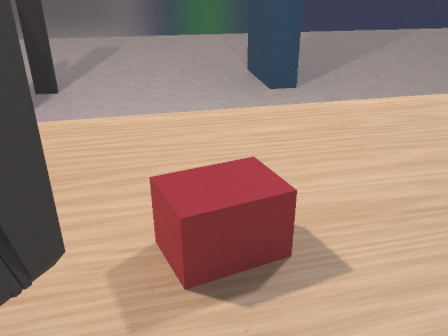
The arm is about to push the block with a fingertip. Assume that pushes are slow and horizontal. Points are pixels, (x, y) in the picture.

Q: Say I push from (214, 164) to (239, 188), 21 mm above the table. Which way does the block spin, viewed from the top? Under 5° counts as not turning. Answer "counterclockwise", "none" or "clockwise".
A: clockwise
